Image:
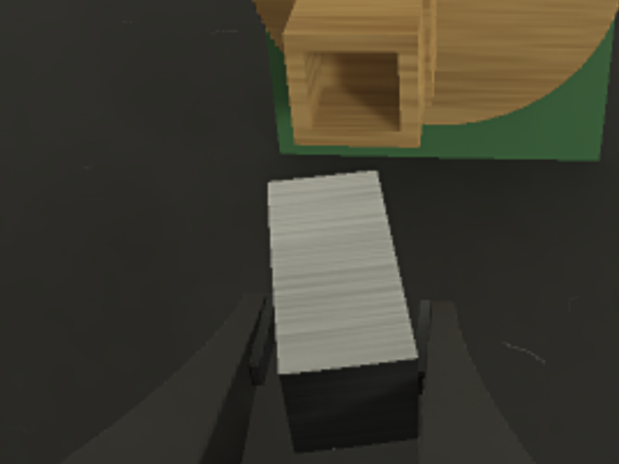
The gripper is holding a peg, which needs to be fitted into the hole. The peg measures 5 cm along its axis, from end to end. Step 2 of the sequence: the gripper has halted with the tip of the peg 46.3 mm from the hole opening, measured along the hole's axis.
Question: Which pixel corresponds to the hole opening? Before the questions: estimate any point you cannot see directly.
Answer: (353, 92)
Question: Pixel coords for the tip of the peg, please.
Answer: (326, 218)
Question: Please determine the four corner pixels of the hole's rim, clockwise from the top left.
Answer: (303, 51), (398, 52), (400, 132), (310, 130)
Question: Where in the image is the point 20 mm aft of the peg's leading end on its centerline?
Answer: (335, 285)
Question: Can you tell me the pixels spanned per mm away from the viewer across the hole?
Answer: 3.4
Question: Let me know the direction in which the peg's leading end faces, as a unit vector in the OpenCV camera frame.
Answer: [-0.15, -0.54, 0.83]
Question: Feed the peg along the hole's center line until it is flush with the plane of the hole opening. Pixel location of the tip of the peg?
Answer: (353, 98)
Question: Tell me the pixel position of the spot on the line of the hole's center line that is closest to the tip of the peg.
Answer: (326, 212)
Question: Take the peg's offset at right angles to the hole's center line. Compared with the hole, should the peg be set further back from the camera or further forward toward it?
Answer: Further forward
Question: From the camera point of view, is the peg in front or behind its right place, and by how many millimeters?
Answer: Behind, 1.7 mm
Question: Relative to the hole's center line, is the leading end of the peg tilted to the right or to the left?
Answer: left
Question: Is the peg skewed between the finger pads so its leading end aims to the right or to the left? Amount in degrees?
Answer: 13.0° left
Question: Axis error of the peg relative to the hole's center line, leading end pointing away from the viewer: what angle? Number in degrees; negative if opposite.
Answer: 3.0
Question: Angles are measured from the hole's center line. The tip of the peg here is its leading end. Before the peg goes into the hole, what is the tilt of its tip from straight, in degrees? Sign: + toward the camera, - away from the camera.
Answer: -3.0°
